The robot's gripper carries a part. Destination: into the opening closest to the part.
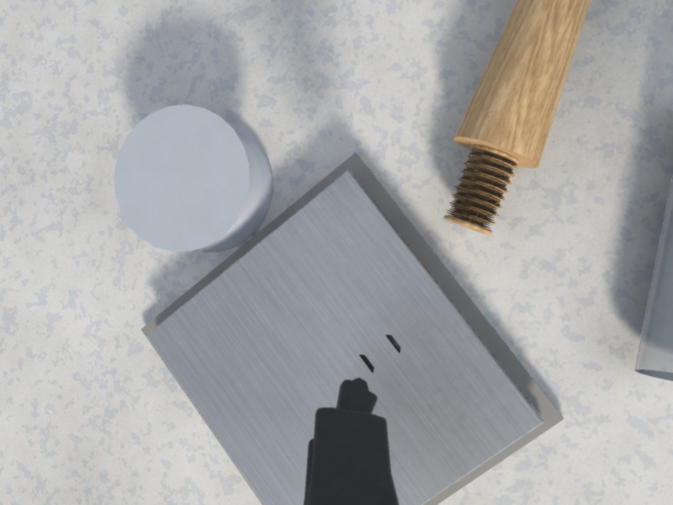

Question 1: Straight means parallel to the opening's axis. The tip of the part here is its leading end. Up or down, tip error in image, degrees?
Up 23°
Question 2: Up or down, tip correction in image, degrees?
Down 23°
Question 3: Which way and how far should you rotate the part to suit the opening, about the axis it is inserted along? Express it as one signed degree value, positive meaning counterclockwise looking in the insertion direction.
-19°
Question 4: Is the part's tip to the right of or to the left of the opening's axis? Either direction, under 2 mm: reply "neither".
Right
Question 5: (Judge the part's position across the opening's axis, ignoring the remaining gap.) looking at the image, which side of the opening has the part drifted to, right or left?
right
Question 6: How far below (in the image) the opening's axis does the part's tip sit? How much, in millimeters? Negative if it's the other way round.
-0.8
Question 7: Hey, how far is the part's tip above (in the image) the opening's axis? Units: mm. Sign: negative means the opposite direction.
0.8
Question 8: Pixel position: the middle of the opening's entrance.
(367, 362)
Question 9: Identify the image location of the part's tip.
(362, 380)
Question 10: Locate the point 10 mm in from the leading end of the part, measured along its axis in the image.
(355, 402)
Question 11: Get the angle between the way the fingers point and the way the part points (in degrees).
11°
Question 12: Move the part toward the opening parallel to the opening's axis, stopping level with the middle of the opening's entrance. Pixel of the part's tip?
(378, 360)
